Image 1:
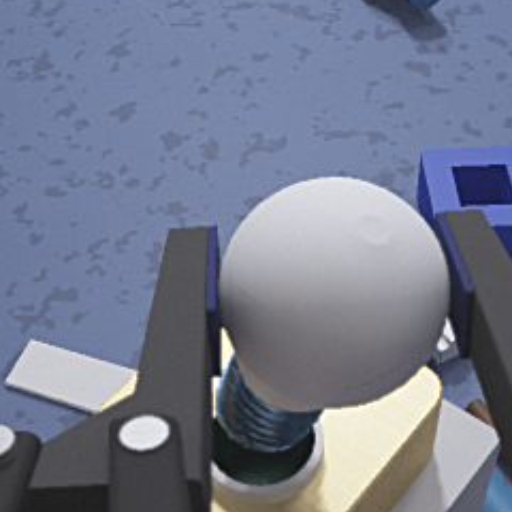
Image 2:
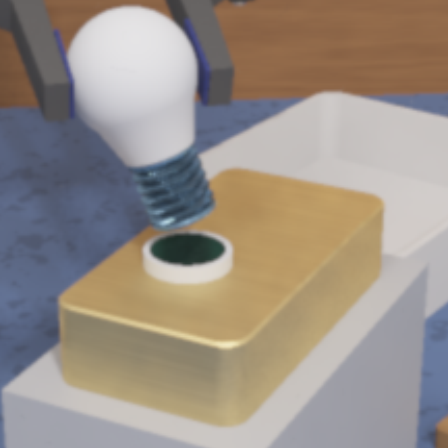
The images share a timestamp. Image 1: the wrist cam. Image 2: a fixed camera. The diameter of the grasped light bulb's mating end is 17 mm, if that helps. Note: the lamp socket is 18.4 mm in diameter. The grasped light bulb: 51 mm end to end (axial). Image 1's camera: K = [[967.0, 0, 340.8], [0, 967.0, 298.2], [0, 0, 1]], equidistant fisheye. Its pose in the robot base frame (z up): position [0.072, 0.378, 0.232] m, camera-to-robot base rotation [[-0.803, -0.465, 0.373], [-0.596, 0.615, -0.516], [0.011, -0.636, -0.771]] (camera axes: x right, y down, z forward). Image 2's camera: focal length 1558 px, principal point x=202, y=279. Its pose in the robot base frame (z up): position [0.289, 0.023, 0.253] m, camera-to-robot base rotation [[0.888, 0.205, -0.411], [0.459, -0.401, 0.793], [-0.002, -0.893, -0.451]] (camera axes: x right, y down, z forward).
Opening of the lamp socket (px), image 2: x=187, y=249
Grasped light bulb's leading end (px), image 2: x=184, y=215

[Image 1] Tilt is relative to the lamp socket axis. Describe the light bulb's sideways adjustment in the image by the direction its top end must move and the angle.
Left, 17°

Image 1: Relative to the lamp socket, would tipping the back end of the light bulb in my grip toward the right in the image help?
No
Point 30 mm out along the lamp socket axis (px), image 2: x=186, y=130
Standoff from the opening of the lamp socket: 9.0 mm
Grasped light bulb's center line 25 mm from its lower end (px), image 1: x=309, y=332

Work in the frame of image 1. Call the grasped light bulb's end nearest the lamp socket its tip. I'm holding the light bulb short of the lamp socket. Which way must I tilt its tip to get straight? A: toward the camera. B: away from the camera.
A

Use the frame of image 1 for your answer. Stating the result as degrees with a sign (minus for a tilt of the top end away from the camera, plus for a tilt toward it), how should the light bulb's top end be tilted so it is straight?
-10°
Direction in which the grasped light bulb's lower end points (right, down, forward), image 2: [0.33, 0.87, 0.36]
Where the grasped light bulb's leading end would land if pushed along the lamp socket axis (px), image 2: x=184, y=250
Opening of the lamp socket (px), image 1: x=261, y=438
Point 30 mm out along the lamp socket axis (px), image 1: x=249, y=328
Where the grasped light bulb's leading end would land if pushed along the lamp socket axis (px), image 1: x=266, y=435
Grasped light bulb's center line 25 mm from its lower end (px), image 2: x=147, y=118

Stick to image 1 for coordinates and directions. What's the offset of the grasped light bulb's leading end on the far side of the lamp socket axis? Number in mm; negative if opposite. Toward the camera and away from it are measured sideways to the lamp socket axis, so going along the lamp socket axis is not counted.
+0.5
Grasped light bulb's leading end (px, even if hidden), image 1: x=263, y=406
